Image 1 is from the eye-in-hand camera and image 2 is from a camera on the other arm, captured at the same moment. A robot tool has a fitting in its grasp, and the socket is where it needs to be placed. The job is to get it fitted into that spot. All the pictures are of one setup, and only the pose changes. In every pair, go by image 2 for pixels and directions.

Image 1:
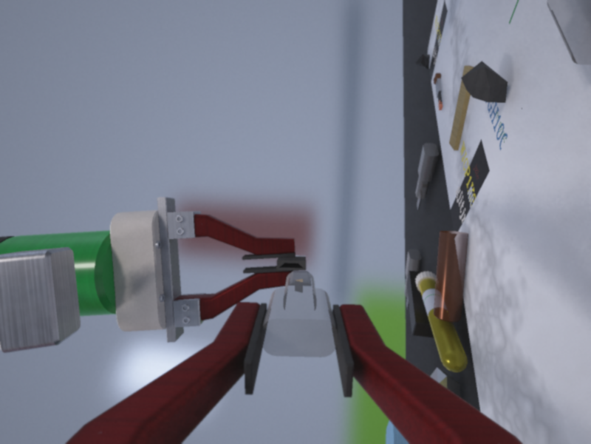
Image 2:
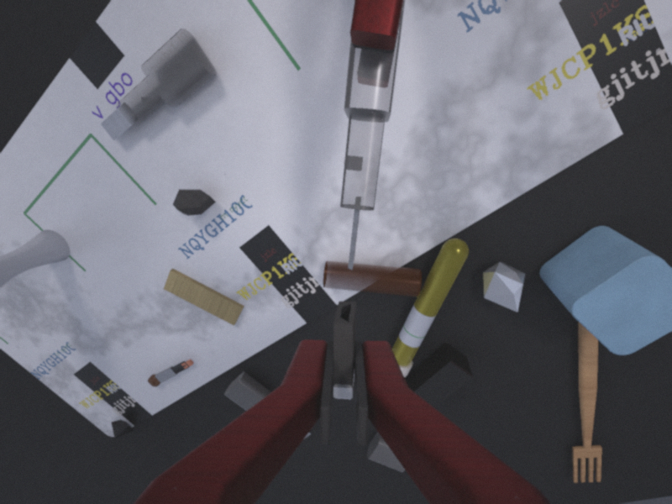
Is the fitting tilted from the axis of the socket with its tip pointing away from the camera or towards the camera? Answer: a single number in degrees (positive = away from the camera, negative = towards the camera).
0
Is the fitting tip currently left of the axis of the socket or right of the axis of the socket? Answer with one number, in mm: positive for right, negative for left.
1.6
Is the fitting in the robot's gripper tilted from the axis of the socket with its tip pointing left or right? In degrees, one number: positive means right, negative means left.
-6
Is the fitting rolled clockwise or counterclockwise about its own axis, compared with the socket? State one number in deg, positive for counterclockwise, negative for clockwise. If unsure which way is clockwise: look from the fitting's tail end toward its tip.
0
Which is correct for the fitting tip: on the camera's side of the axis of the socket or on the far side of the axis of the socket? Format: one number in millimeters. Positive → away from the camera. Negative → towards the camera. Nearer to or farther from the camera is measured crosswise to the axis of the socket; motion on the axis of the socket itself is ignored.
5.6
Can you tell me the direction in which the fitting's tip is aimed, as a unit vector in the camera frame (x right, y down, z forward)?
[-0.10, 0.97, 0.23]

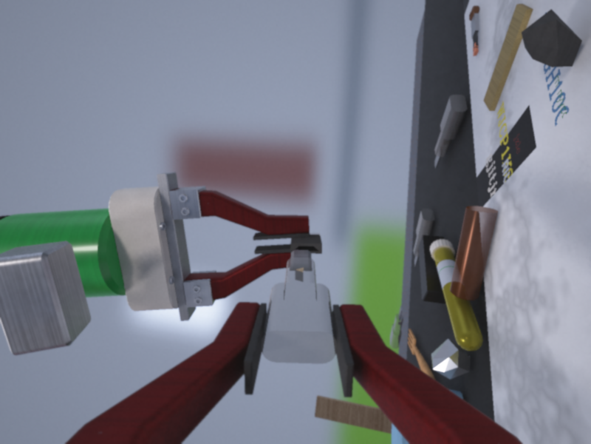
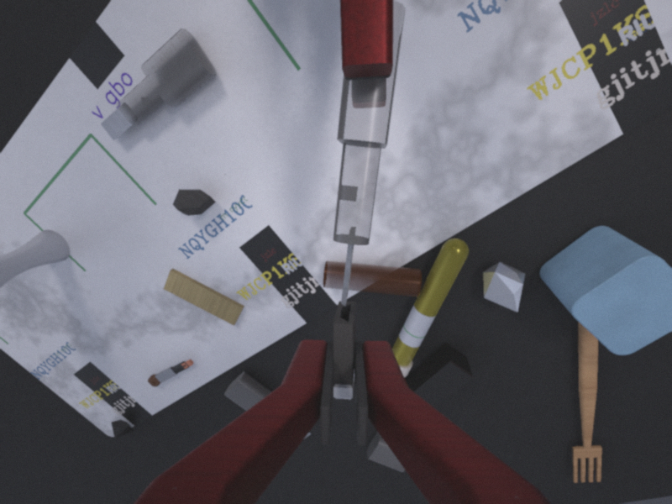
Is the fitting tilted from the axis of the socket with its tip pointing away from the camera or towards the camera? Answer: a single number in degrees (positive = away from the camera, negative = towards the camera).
1
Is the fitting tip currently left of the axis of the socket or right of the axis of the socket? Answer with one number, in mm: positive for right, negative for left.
-0.4
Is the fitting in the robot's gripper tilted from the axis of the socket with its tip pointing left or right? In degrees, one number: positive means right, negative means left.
-6
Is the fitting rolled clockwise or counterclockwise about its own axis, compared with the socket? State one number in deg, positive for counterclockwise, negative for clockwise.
0
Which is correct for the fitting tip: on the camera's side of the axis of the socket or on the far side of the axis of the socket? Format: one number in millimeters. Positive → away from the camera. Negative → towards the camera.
-2.9
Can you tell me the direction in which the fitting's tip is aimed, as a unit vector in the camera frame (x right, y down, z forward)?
[-0.10, 0.97, 0.24]

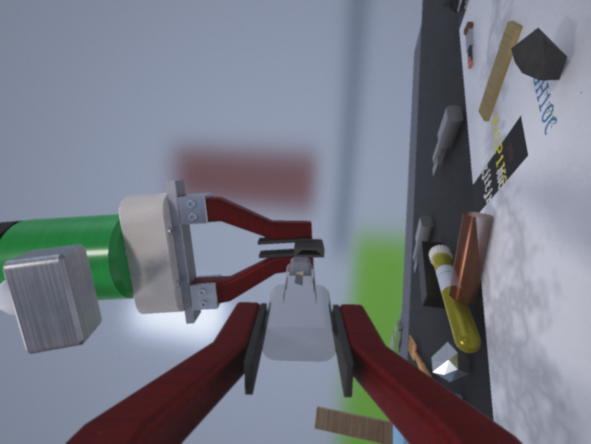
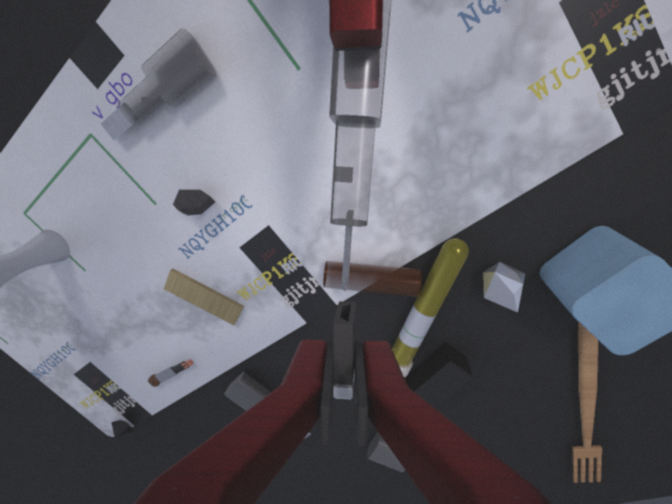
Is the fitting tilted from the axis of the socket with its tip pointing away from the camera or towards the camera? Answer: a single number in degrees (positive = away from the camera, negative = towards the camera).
0
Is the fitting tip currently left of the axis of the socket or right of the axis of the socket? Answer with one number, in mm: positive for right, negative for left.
-0.3
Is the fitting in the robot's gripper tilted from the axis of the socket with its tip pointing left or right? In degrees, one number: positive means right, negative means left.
-4
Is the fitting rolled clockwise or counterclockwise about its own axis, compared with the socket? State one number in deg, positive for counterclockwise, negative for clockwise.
0
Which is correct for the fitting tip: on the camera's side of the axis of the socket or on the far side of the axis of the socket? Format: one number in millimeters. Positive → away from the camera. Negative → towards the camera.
-5.1
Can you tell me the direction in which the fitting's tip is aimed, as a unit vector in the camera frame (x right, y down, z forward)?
[-0.06, 0.97, 0.23]

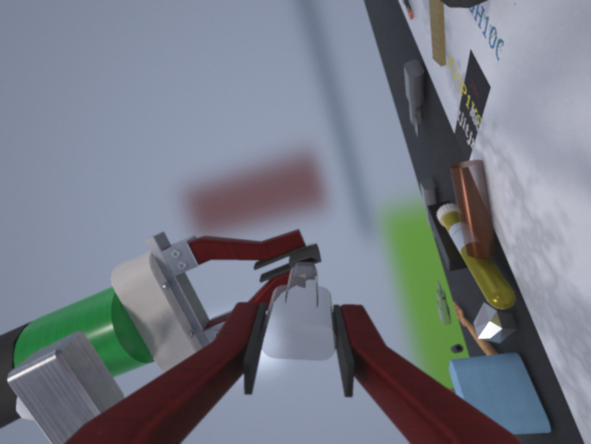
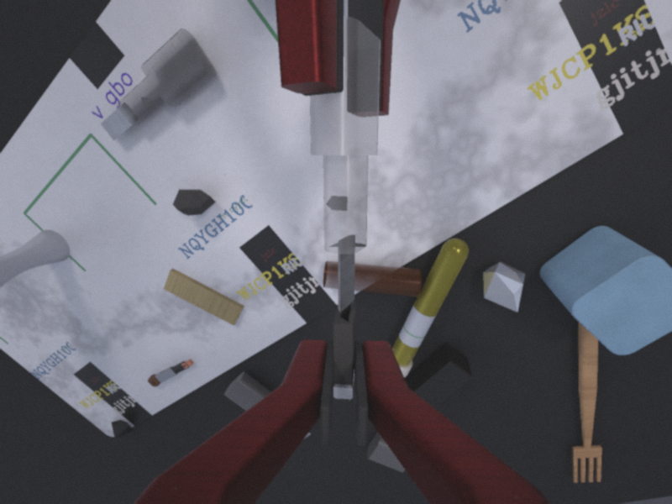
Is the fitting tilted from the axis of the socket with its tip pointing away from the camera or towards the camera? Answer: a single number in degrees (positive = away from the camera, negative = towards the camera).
2
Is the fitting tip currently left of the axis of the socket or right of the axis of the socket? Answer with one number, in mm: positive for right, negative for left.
0.0
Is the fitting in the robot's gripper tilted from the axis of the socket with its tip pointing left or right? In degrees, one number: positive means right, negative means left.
0
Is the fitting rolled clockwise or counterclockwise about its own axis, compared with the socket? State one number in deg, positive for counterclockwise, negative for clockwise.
-20
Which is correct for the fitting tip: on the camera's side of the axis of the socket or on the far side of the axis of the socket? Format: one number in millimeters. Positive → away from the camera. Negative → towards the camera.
0.0
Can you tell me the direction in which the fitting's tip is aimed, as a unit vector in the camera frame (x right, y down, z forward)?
[0.00, 0.96, 0.26]
